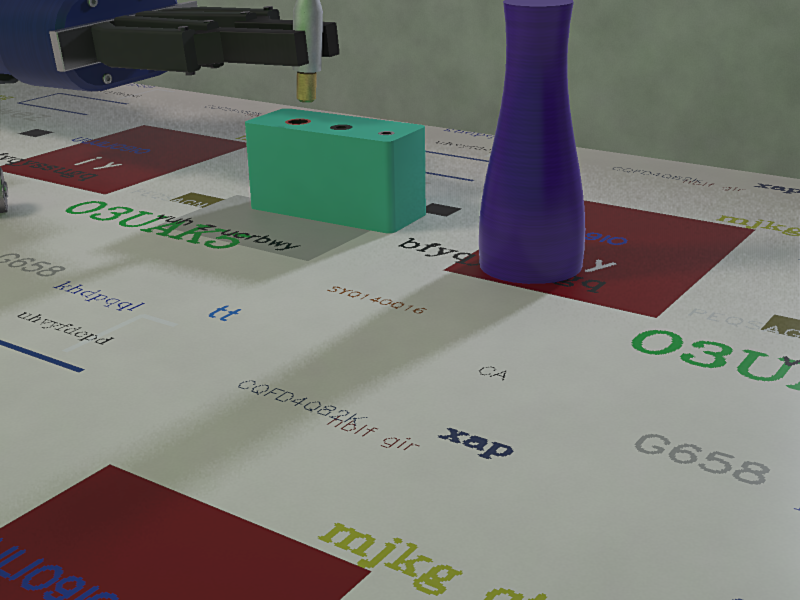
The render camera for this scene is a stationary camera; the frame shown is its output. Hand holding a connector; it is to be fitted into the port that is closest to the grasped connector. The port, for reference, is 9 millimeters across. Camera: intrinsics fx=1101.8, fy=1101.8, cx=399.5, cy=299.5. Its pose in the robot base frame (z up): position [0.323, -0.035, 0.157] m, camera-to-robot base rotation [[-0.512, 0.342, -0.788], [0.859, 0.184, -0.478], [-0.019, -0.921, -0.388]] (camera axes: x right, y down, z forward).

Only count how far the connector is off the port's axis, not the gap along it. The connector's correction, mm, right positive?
-4 mm

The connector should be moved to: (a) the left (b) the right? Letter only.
a

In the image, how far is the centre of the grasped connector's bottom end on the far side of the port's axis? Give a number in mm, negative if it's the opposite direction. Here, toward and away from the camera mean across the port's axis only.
0

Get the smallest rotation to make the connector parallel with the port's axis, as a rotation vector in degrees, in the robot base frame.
[4, 2, 0]

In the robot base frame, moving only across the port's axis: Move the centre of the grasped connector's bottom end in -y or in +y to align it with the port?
-y

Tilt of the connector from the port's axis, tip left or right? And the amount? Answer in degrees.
4.2 degrees left

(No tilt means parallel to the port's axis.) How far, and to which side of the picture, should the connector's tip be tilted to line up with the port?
4.2° to the right

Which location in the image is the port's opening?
(298, 121)

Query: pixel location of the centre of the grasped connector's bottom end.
(306, 101)

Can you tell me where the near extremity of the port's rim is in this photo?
(298, 124)

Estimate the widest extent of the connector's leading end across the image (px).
14

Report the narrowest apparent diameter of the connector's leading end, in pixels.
3

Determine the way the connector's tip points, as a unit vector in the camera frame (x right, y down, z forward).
[-0.05, 0.92, 0.39]

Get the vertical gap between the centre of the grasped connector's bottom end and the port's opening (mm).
9

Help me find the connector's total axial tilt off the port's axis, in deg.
4.2
